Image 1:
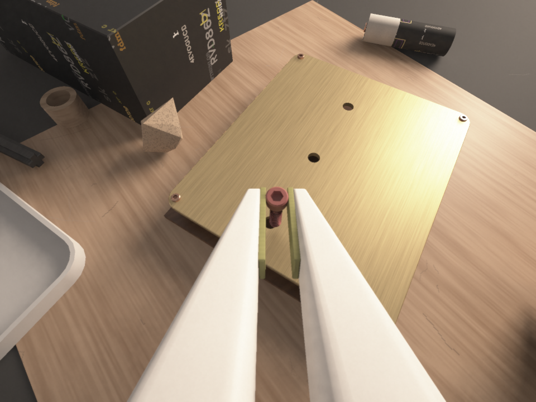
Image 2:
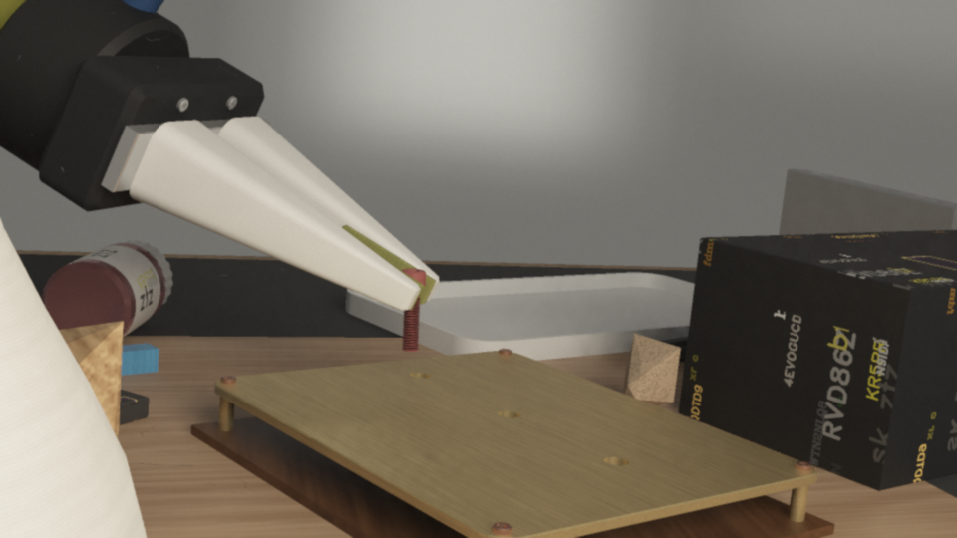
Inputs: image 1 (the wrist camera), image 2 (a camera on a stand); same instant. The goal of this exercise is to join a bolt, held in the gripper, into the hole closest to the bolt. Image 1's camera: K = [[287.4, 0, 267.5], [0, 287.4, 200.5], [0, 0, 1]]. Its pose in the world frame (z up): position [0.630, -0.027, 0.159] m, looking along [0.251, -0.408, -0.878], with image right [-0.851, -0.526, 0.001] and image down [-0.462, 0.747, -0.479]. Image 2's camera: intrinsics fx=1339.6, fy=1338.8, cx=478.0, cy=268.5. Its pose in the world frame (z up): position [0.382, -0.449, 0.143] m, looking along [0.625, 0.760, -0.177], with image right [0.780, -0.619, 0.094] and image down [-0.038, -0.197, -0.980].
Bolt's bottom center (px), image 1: (275, 221)
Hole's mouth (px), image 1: (270, 222)
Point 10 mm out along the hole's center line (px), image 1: (270, 214)
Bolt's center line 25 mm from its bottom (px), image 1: (276, 199)
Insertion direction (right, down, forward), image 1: [0.00, 0.48, 0.88]
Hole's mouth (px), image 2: (420, 375)
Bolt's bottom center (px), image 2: (409, 350)
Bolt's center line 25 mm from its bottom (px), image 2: (412, 280)
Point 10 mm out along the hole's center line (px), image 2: (422, 348)
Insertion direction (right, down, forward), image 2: [-0.09, 0.98, 0.18]
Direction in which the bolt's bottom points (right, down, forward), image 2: [-0.04, 0.99, 0.16]
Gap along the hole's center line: 9.1 mm
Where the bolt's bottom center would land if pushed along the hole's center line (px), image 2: (407, 374)
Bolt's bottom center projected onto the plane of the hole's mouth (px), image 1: (274, 229)
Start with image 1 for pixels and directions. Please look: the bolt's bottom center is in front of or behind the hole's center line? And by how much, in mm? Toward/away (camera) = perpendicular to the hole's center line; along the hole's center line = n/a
In front, 3.8 mm
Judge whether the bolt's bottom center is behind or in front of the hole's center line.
In front
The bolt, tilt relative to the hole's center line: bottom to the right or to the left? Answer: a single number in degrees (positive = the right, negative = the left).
0
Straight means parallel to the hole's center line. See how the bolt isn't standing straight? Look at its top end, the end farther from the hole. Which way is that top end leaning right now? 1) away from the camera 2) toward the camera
2
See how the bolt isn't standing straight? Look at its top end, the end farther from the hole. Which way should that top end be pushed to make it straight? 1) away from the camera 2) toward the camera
1
